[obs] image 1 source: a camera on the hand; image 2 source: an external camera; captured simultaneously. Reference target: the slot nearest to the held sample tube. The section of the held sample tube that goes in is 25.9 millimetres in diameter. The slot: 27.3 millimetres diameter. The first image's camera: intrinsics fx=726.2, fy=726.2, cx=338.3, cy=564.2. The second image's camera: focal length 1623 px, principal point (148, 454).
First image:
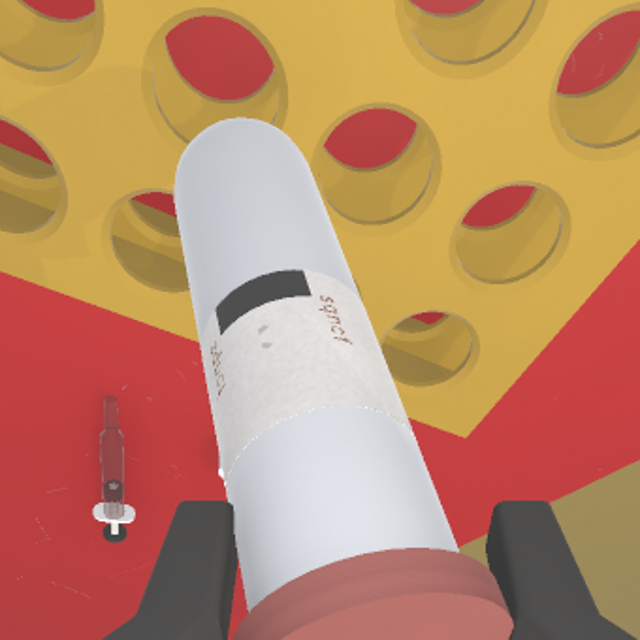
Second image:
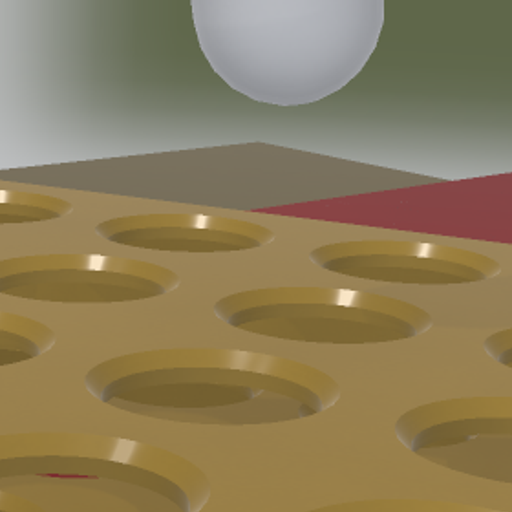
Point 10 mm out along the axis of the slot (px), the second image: (327, 244)
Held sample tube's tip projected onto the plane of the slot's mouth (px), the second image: (285, 311)
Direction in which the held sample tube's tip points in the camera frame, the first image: [-0.22, -0.81, 0.55]
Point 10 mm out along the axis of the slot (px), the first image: (213, 115)
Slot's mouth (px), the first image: (215, 94)

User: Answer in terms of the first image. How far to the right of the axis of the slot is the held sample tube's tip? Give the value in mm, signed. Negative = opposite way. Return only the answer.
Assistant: 5

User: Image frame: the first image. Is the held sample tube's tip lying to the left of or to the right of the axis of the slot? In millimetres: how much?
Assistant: 5 mm right
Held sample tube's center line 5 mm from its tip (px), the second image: (294, 65)
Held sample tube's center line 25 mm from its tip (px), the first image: (256, 237)
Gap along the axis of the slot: 30 mm
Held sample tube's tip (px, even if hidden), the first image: (235, 164)
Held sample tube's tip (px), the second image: (298, 102)
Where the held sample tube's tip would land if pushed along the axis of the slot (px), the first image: (240, 97)
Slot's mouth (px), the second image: (322, 313)

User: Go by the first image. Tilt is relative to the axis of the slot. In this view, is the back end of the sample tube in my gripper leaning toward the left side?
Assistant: No

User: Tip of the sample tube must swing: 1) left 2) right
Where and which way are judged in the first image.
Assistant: 2

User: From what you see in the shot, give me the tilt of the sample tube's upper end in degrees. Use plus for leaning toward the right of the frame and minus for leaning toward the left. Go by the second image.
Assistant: -10.2°
